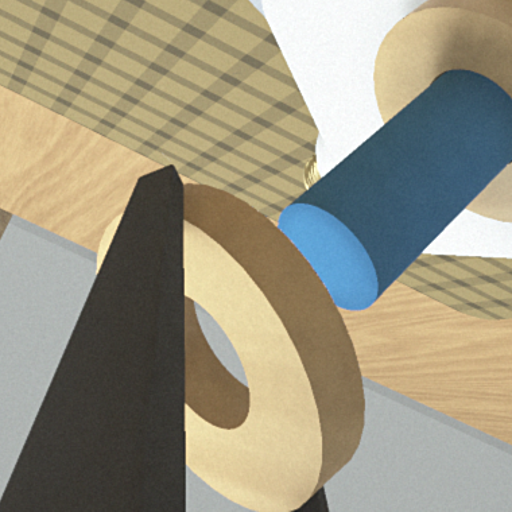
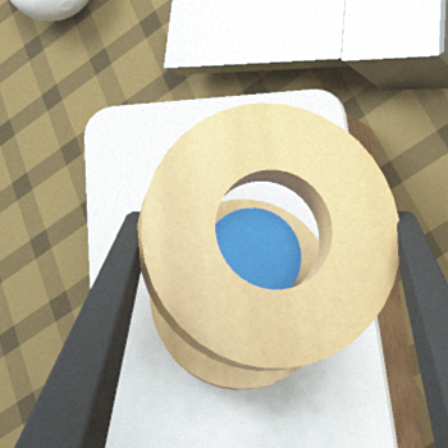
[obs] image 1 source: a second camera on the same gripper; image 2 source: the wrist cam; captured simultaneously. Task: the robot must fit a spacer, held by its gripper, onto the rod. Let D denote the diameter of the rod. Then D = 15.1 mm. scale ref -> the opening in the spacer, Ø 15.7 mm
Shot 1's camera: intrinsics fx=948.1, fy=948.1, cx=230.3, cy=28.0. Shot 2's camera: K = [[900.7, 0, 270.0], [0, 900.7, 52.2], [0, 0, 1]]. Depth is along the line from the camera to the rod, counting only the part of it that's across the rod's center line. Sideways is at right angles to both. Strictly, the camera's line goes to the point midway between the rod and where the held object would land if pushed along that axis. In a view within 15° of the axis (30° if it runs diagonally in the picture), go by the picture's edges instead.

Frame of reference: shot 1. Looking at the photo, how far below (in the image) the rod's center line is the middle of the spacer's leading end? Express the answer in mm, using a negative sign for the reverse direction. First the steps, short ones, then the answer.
Leading end at [241, 328], rod at [325, 257]
Gap along the axis ≈ 14.8 mm
Pushed straight on, it lands at [324, 251]
Its miss has a component of 5.0 px up in the image
Scale that way ≈ 8.63 px/mm
Offset = 5.0 / 8.63 = 0.6 mm
Final answer: -0.6
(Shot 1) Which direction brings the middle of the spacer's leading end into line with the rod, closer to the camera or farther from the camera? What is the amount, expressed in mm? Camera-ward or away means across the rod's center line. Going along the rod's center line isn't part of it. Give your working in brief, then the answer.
Leading end at [241, 328], rod at [325, 257]
Gap along the axis ≈ 14.8 mm
Pushed straight on, it lands at [324, 251]
Its miss has a component of 2.7 px closer to the camera
Scale that way ≈ 4.58 px/mm
Offset = 2.7 / 4.58 = 0.6 mm
Final answer: 0.6 mm farther
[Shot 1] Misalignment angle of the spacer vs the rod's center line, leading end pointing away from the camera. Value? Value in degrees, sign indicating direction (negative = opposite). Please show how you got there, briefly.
If it were straight, the spacer would be seen about 63° from end-on
It's seen about 58° from end-on
Its tail end leans 63 - 58 = 5° closer to the camera, so its leading end points farther from the camera
Final answer: 5
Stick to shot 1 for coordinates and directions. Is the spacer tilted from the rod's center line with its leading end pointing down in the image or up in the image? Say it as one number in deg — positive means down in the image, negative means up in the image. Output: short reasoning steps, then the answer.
Leading end at [241, 328]
10 mm back along its center line: [173, 376]
If it were straight, that would be at [177, 388]
The difference has a component of 11.3 px up in the image
At about 9.96 px/mm, that's 11.3 / 9.96 = 1.1 mm
Its tail end leans asin(1.1 / 10) = 6° that way, so its leading end points down in the image
Final answer: 6
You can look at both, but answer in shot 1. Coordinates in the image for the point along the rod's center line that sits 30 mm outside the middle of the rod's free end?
[142, 429]
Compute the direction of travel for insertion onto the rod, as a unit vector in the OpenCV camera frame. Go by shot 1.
[0.68, -0.43, 0.60]
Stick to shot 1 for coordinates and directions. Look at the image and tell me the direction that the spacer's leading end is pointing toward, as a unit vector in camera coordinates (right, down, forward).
[0.71, -0.29, 0.64]
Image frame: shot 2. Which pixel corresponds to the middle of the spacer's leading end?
[263, 237]
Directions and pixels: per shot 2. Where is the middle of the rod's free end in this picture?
[252, 256]
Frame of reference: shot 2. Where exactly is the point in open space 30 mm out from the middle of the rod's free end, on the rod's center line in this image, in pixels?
[265, 211]
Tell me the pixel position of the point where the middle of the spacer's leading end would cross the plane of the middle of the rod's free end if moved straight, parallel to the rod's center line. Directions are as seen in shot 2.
[257, 257]
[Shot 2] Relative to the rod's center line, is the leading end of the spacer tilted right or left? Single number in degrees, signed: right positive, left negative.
-8
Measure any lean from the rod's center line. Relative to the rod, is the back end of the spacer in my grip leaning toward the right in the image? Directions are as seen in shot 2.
Yes
